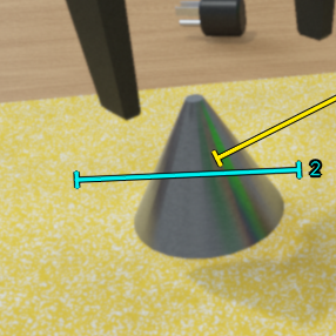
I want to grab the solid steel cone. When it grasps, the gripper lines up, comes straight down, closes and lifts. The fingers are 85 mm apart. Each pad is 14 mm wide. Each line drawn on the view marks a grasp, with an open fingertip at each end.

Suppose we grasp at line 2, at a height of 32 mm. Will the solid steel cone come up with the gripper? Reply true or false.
false
